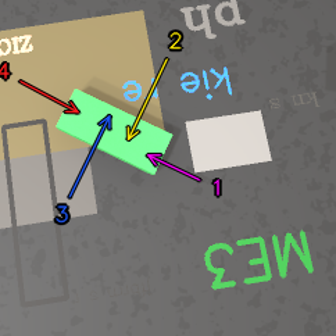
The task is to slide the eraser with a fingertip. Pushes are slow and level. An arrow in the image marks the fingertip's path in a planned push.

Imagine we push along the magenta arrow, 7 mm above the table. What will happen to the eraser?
It slides along with almost no turn.
